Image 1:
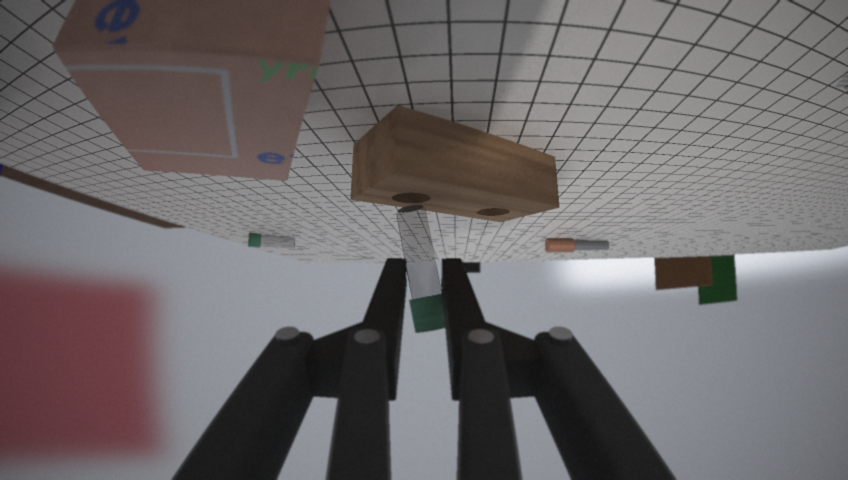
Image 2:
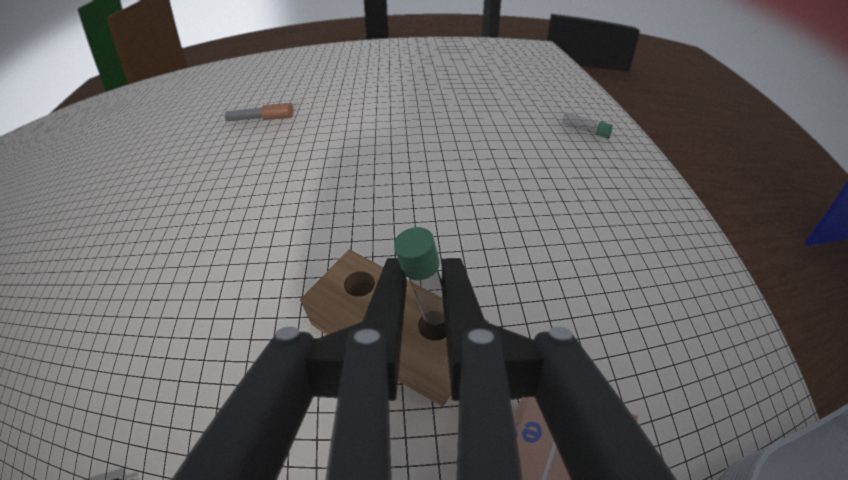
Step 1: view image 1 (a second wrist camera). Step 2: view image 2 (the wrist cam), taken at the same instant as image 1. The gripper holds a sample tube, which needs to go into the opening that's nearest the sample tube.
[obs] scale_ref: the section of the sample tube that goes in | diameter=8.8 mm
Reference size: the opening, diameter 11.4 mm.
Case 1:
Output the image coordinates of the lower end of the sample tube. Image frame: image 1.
(410, 208)
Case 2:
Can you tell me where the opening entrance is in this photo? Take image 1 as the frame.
(411, 198)
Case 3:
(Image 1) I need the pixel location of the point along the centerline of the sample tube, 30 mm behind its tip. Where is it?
(429, 309)
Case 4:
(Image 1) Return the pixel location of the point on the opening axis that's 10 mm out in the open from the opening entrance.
(411, 232)
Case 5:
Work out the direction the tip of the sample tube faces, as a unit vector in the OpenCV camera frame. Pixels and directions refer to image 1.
[-0.19, -0.97, 0.15]
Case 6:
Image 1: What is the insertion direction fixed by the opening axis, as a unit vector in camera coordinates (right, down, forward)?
[0.00, -0.99, 0.16]
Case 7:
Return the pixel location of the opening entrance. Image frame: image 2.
(435, 325)
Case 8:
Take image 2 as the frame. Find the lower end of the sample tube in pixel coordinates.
(436, 314)
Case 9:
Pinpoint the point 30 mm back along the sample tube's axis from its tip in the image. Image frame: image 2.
(418, 255)
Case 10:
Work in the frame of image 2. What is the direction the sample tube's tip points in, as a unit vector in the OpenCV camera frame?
[0.19, 0.67, 0.72]
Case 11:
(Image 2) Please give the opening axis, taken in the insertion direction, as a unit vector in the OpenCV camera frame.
[0.00, 0.68, 0.73]
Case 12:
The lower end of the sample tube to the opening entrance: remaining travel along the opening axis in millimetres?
2 mm
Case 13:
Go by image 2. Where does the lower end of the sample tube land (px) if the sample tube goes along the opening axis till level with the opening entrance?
(436, 317)
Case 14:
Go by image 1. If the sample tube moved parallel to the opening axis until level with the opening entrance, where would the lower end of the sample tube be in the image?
(410, 200)
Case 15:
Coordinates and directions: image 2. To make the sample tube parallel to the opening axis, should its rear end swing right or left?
right
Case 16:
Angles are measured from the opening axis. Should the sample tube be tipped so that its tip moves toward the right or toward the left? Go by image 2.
Its tip should move toward the left.
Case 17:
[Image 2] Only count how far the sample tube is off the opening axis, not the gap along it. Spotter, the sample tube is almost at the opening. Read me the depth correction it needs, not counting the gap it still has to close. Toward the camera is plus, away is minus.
+3 mm
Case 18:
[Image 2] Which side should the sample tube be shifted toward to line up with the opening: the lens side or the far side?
the lens side
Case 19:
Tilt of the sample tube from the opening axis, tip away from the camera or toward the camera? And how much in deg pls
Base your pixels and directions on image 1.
0°
